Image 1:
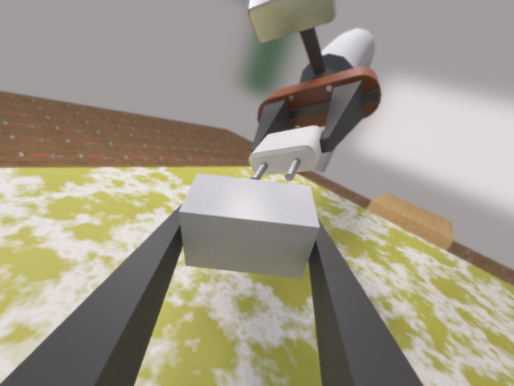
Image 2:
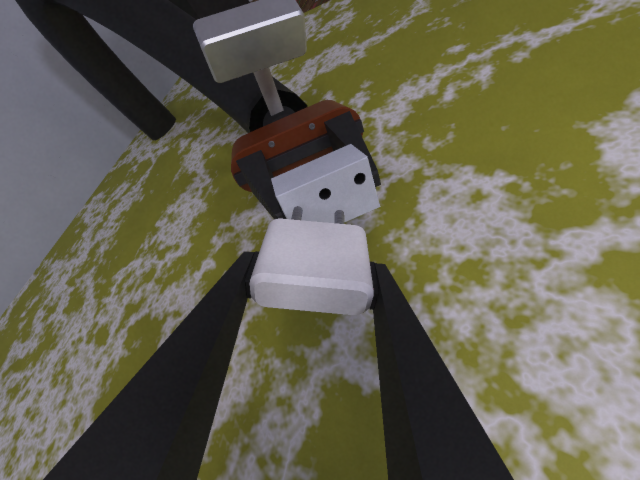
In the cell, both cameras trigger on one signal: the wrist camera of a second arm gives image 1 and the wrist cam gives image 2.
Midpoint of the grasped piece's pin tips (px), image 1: (270, 179)
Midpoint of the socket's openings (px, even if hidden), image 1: (234, 193)
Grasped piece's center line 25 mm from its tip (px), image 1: (283, 158)
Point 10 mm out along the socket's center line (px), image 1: (236, 181)
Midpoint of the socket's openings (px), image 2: (342, 186)
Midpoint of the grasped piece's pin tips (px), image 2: (318, 211)
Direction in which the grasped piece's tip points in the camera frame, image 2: [0.07, -0.59, 0.81]
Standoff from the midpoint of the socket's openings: 15 mm
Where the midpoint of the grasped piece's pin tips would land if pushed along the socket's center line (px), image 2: (312, 198)
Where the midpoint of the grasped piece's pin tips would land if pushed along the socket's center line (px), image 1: (270, 197)

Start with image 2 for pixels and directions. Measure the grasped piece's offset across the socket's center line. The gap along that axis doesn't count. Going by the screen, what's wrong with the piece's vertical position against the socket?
It's low

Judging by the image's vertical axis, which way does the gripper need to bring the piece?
Up

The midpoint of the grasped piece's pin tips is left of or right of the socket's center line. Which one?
Left

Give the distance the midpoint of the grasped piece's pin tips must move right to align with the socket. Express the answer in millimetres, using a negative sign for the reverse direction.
16

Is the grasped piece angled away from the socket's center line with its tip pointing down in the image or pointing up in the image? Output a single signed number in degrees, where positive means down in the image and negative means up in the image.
-4.8

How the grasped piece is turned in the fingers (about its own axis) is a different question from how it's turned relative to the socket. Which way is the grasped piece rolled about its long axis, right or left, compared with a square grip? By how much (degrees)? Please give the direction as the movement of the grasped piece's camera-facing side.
0.0°

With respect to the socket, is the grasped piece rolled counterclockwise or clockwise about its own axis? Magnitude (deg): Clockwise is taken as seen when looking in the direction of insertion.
23.4° clockwise

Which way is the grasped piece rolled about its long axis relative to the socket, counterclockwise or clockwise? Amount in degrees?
23.4° clockwise

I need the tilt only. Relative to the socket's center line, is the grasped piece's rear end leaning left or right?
Left
